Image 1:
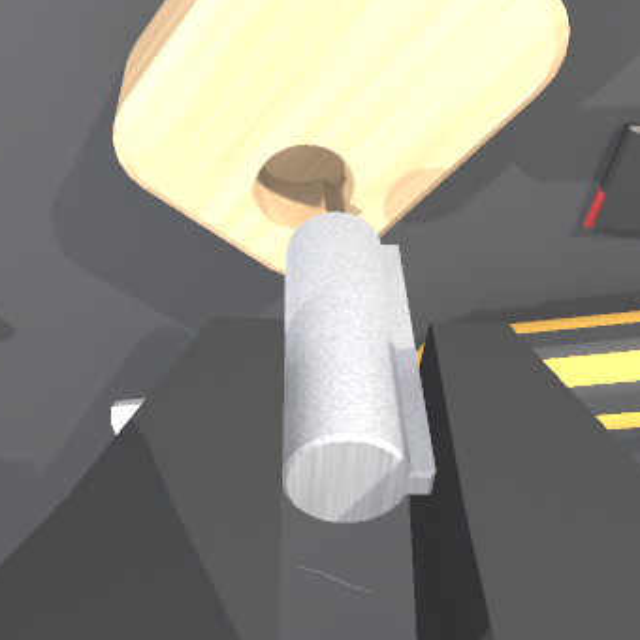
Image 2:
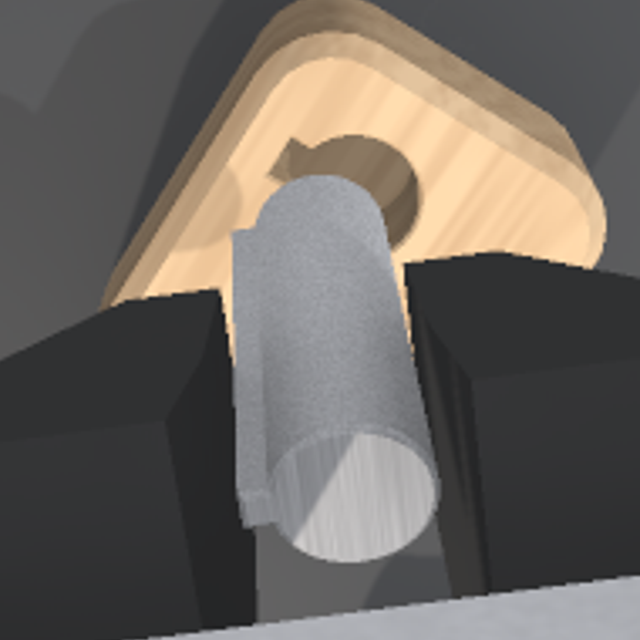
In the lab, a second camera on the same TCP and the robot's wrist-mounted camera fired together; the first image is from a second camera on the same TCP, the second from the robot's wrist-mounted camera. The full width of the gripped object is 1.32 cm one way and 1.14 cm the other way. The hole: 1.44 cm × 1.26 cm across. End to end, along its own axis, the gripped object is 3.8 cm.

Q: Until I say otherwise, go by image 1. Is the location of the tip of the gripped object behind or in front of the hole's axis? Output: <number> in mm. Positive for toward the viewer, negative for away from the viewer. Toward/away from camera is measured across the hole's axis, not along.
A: -2
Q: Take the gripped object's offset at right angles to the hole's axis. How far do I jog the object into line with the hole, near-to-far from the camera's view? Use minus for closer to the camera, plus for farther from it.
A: -2 mm
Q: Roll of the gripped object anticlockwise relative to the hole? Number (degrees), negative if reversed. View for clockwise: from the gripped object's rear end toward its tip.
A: 39
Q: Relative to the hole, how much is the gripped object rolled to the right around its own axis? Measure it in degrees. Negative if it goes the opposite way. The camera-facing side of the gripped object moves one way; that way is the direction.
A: -39
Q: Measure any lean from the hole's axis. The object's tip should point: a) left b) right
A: a
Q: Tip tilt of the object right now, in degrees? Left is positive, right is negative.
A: -2°
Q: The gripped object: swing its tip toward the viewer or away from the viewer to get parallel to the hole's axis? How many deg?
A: Toward, 6°
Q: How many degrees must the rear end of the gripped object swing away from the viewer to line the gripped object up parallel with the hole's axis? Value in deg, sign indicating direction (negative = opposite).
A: 6
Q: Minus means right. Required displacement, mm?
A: 3 mm
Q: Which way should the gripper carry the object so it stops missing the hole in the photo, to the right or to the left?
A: It should carry it to the left.
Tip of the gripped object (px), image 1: (333, 252)
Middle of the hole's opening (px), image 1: (304, 191)
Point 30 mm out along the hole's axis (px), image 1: (317, 358)
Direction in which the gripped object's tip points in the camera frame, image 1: [0.05, -0.68, 0.73]
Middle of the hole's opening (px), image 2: (353, 200)
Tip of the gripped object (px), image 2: (319, 231)
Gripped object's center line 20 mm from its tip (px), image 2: (335, 355)
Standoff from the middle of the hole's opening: 11 mm
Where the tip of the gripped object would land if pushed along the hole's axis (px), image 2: (318, 189)
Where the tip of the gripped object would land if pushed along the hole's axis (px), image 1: (327, 201)
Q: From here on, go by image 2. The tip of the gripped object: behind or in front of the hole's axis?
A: In front
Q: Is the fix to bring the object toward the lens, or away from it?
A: Away from the lens, 1 mm.
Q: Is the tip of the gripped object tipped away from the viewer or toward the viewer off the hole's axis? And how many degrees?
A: Toward, 6°
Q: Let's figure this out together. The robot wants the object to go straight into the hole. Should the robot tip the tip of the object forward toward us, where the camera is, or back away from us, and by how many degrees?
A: Back away from us, 6 degrees.
